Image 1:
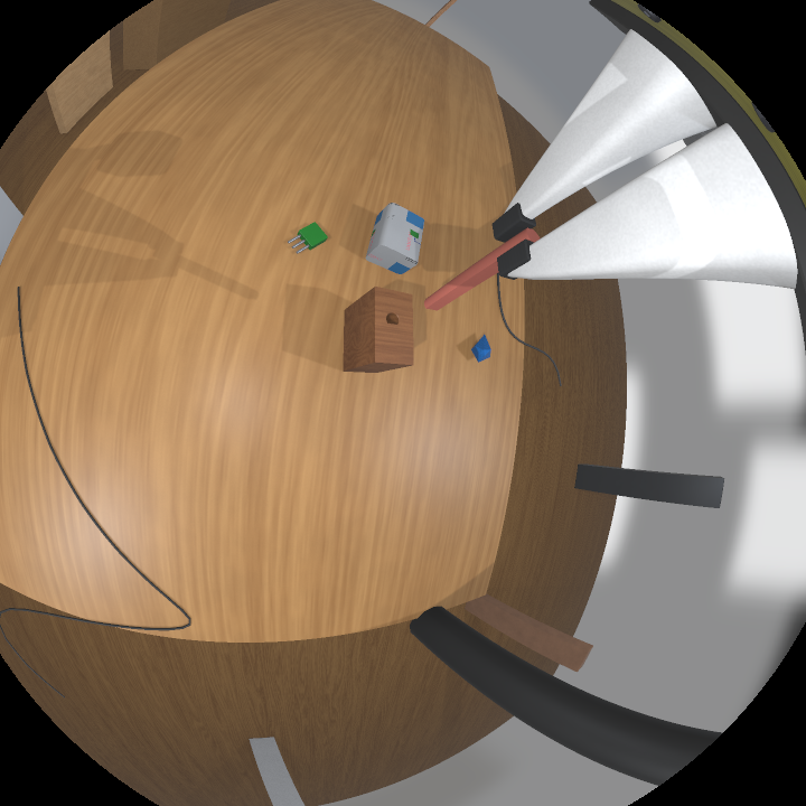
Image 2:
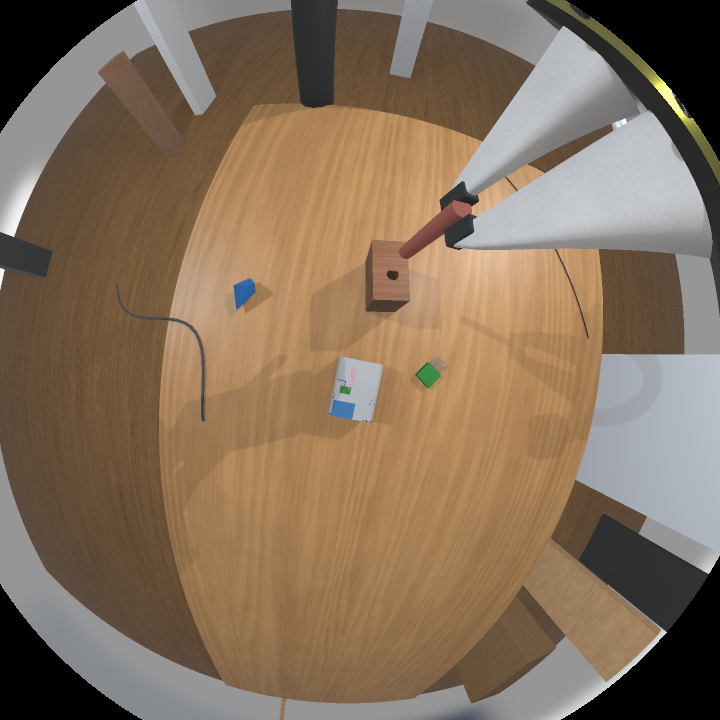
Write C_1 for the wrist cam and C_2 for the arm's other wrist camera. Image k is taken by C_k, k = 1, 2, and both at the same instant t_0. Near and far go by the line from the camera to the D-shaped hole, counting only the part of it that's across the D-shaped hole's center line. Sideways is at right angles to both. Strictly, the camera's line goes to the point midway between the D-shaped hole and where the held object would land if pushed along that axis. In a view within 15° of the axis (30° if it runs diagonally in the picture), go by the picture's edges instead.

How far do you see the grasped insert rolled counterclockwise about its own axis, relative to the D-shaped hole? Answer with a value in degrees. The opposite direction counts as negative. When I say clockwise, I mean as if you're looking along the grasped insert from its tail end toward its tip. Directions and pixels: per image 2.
0

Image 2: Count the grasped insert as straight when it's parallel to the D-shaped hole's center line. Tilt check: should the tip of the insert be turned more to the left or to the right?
right

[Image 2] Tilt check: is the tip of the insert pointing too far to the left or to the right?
left

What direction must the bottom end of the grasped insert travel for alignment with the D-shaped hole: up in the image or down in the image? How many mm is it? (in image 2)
2 mm down

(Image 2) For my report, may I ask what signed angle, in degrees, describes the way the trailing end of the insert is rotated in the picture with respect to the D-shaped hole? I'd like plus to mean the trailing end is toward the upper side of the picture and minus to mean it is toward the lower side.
-6°

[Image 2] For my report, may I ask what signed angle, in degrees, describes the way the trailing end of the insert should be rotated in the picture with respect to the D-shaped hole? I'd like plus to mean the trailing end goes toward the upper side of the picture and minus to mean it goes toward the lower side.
+6°
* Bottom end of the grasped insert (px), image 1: (431, 305)
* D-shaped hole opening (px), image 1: (392, 319)
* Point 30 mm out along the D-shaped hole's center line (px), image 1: (424, 304)
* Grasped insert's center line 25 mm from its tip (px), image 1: (464, 282)
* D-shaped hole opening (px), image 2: (392, 274)
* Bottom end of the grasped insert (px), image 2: (405, 252)
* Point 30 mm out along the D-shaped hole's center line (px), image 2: (403, 258)
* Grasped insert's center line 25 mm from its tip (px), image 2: (422, 238)
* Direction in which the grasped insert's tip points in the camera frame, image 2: [-0.13, -0.12, 0.98]
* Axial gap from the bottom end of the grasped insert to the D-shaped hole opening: 35 mm
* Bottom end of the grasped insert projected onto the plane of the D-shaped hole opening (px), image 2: (392, 271)
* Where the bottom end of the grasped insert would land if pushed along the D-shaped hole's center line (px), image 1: (392, 322)

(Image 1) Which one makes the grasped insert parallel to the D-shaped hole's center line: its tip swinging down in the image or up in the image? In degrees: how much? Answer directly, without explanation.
7° up

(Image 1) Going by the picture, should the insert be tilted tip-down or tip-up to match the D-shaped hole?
tip-up
